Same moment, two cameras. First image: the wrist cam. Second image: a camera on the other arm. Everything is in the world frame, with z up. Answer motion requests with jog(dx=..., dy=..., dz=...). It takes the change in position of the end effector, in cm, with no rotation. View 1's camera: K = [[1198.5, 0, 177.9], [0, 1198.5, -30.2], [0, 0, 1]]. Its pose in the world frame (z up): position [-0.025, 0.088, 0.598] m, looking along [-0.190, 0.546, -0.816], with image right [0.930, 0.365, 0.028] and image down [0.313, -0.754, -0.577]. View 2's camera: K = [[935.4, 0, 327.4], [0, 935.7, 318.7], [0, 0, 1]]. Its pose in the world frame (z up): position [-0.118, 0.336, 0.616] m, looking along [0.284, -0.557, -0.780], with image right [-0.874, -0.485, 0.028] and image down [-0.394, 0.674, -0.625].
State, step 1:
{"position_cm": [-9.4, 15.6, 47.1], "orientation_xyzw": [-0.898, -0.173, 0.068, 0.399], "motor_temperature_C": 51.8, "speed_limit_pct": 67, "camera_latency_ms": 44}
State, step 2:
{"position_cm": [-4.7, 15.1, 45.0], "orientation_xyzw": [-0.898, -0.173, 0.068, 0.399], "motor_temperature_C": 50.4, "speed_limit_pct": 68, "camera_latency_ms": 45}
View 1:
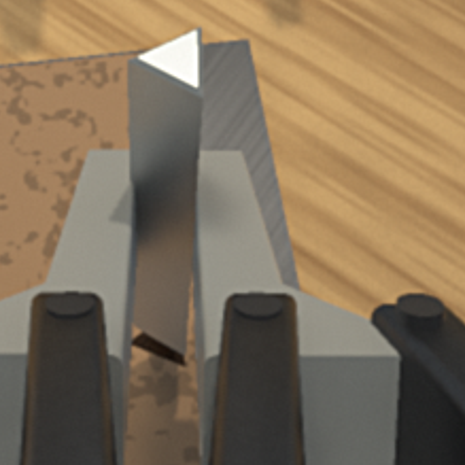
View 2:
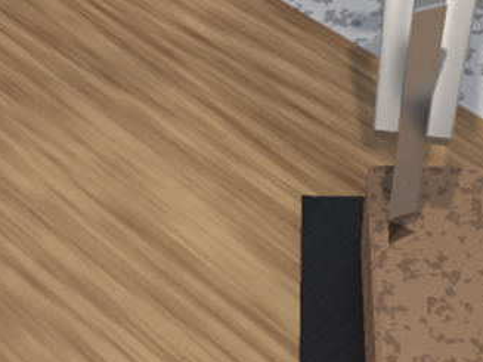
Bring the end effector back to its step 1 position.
jog(dx=-4.7, dy=0.5, dz=2.1)
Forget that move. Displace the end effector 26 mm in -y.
jog(dx=0.0, dy=-2.6, dz=0.0)
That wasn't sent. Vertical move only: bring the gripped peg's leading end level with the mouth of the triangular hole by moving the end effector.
jog(dx=0.0, dy=0.0, dz=-0.8)
